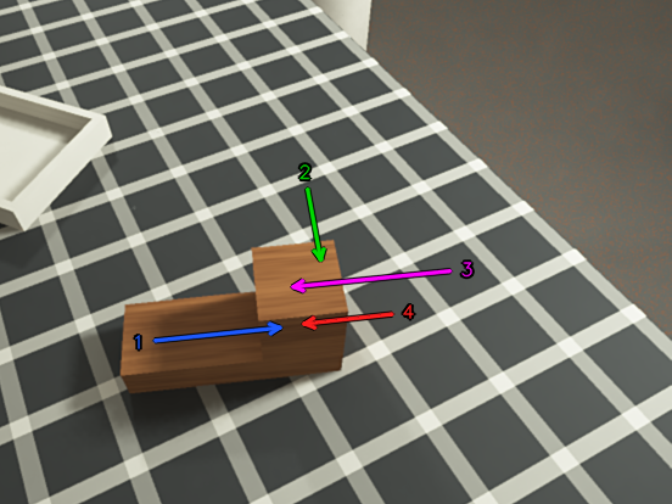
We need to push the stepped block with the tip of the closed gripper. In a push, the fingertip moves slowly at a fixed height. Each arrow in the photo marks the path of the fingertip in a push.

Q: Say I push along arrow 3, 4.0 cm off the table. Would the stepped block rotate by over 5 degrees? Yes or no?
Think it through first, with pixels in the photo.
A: The push goes from (449, 271) to (293, 286).
In the photo, it goes mostly left.
The center of mass is at (257, 323). Projected to the push's height, it's at (254, 289).
The push's line passes through the center of mass.
Pushing left, through the center of mass, slides it with almost no turn.
Answer: No
